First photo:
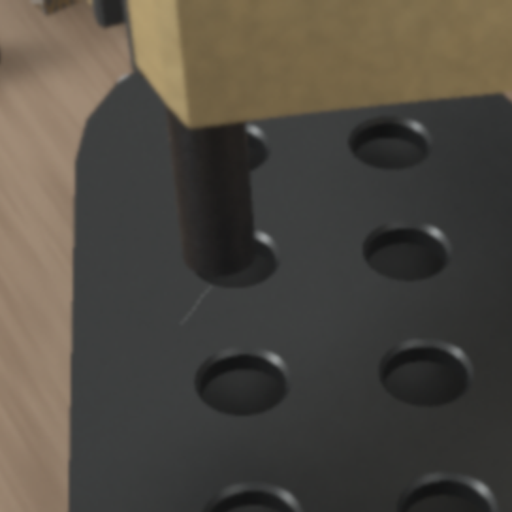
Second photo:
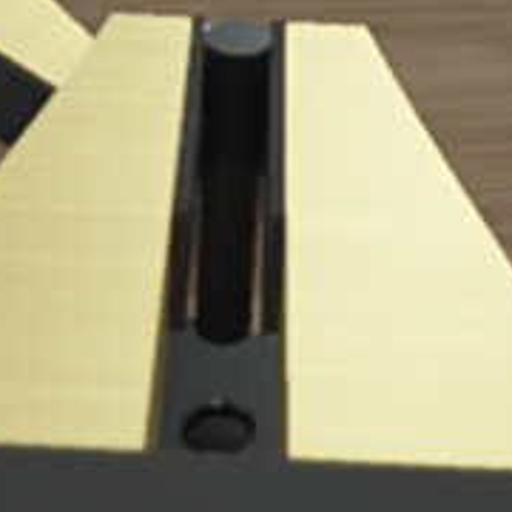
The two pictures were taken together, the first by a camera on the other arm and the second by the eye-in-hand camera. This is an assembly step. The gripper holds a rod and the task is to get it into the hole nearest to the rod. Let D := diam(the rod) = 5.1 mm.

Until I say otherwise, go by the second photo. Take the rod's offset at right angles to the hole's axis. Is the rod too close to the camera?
No.
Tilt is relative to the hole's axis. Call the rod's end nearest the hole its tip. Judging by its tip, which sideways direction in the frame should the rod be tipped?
Right
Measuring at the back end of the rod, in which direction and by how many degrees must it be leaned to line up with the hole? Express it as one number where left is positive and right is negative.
+4.9°
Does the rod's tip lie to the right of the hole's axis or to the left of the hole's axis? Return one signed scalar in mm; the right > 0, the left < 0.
1
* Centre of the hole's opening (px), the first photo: (243, 380)
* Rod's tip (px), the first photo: (219, 254)
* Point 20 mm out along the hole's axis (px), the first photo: (233, 164)
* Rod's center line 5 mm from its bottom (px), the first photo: (213, 193)
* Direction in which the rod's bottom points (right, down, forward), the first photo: [0.00, 0.69, 0.72]
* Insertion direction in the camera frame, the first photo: [-0.04, 0.64, 0.77]
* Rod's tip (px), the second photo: (222, 325)
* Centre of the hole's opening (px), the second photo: (217, 428)
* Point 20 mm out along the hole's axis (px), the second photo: (205, 261)
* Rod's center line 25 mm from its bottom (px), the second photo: (235, 86)
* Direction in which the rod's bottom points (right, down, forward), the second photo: [-0.05, 0.83, 0.55]
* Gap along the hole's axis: 12 mm
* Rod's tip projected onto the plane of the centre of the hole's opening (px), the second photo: (229, 420)
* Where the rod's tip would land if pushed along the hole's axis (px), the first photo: (226, 375)
